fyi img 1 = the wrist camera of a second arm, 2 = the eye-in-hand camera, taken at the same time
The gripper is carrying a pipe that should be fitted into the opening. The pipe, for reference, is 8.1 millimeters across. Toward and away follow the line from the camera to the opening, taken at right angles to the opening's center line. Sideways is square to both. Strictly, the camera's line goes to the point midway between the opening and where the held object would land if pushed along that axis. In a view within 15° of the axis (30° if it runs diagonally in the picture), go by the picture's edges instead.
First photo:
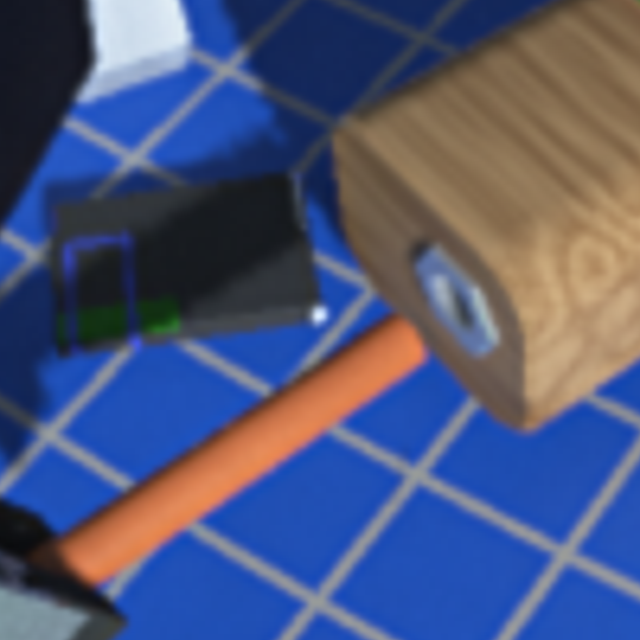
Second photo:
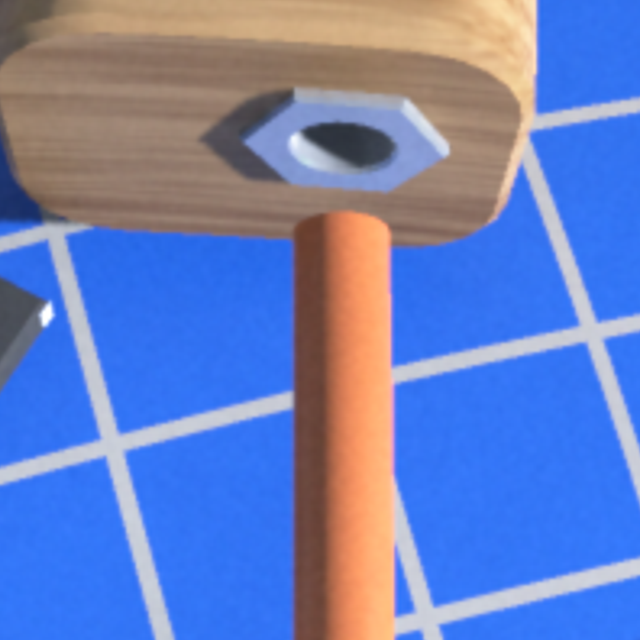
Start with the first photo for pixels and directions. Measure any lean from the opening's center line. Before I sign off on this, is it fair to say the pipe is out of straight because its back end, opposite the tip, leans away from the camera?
No
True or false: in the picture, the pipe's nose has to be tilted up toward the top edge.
False
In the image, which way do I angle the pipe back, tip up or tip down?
Tip down
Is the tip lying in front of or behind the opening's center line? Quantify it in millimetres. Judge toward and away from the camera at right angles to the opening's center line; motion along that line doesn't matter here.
Behind, 0.4 mm
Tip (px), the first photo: (405, 337)
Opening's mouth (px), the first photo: (452, 304)
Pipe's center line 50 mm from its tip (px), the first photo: (103, 543)
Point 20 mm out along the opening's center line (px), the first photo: (332, 378)
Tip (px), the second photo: (340, 233)
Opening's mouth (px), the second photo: (344, 148)
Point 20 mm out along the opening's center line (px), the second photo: (330, 357)
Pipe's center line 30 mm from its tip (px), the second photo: (343, 568)
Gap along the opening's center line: 8.1 mm
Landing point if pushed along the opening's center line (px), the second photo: (345, 152)
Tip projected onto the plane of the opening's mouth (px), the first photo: (453, 307)
